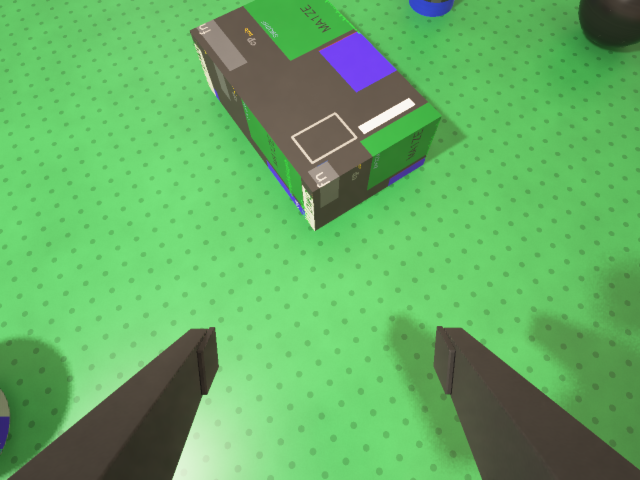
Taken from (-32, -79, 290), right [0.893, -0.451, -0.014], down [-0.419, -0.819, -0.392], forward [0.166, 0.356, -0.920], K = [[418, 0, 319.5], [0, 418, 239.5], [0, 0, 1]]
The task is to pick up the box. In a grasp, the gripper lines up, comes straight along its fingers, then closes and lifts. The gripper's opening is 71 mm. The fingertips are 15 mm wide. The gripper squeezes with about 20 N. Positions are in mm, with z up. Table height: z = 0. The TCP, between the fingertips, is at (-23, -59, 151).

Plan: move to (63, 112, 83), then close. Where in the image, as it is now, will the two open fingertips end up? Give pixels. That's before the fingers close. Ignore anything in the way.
(269, 66) and (377, 64)

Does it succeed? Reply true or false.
false
